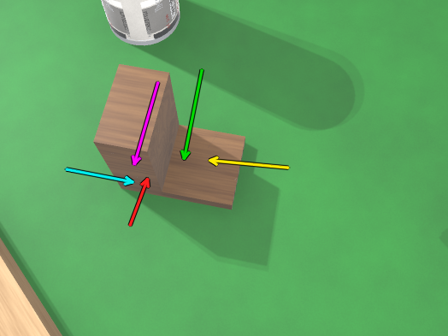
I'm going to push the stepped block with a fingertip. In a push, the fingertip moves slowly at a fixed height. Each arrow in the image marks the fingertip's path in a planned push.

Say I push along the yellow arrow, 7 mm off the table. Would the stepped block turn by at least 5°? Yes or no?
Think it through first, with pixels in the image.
The push goes from (287, 167) to (210, 160).
In the image, it goes mostly left.
The center of mass is at (154, 141). Projected to the push's height, it's at (159, 156).
The push's line passes through the center of mass.
Pushing left, through the center of mass, slides it with almost no turn.
Answer: No
